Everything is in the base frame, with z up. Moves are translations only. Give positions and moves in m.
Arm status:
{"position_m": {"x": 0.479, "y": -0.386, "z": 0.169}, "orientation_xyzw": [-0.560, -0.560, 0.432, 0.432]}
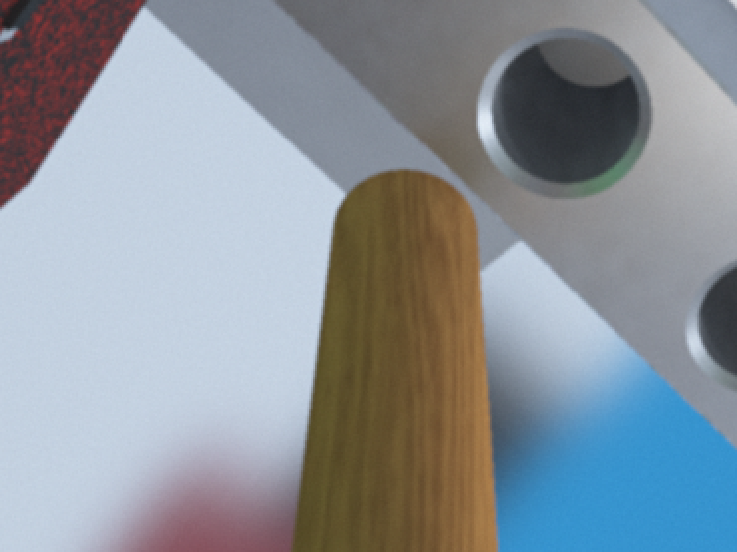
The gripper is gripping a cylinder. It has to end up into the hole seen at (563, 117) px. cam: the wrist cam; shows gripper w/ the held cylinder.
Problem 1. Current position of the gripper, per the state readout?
{"x": 0.479, "y": -0.386, "z": 0.169}
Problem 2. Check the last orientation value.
[-0.560, -0.560, 0.432, 0.432]
